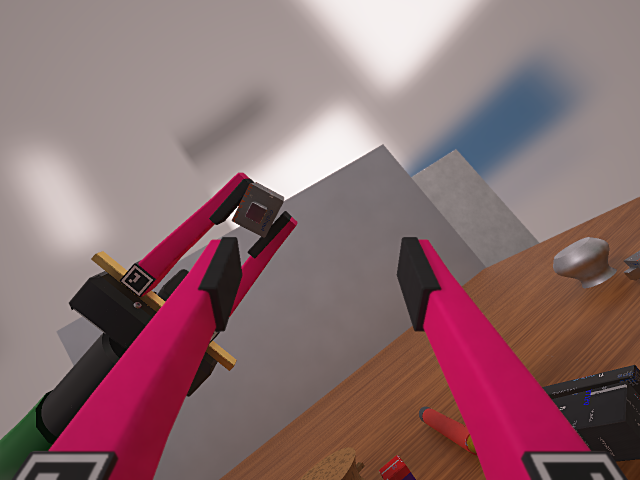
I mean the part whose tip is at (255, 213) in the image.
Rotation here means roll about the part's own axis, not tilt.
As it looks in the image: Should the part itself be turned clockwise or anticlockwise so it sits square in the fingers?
clockwise

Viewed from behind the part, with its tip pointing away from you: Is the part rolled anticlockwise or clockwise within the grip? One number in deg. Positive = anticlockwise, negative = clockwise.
-14.4

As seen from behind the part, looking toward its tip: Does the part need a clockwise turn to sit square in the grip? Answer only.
no

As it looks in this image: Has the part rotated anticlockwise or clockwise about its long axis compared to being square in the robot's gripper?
anticlockwise
